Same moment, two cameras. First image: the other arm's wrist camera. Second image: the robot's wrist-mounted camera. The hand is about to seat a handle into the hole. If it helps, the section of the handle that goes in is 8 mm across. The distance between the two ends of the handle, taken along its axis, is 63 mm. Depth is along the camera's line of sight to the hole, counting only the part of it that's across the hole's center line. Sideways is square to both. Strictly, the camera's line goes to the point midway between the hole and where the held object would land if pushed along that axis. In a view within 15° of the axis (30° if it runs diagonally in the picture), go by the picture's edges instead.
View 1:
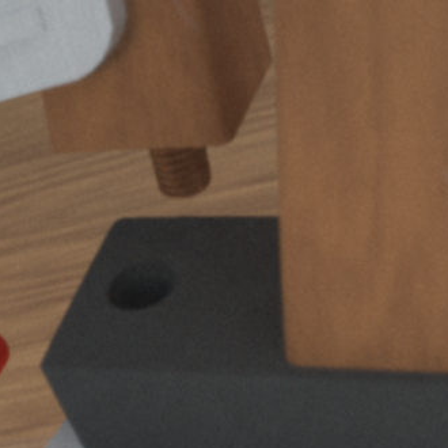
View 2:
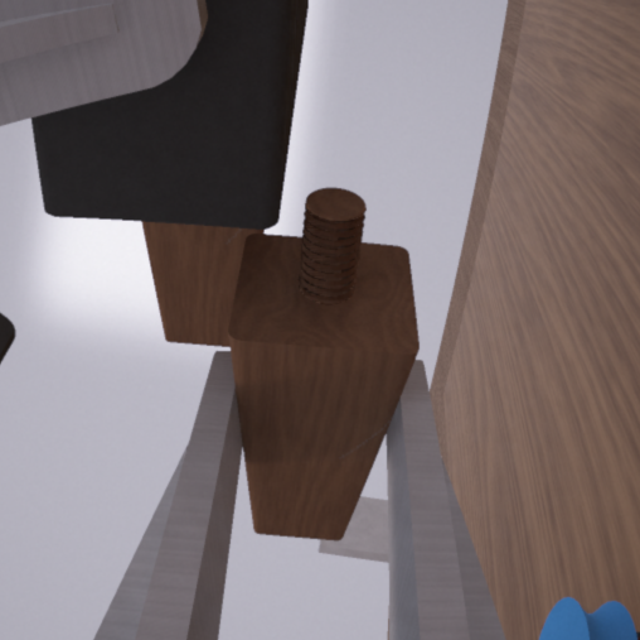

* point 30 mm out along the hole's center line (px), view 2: [178, 357]
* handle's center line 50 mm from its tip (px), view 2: [306, 456]

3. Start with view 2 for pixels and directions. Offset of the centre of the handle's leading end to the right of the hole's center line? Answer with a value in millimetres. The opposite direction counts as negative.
21.1

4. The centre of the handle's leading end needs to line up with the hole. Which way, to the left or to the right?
left
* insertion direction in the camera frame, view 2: [0.05, -0.73, -0.69]
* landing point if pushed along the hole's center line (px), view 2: [336, 200]
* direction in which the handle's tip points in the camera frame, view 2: [0.05, -0.73, -0.69]
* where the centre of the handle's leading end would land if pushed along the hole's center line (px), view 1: [186, 185]
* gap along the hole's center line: 0.2 mm
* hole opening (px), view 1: [141, 285]
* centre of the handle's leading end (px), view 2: [336, 201]
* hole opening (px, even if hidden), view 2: [170, 186]

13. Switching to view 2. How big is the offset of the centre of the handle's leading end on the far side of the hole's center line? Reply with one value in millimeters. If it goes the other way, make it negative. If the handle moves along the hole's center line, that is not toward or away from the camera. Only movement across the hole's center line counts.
-2.3
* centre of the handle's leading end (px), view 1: [186, 184]
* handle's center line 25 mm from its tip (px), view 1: [149, 24]
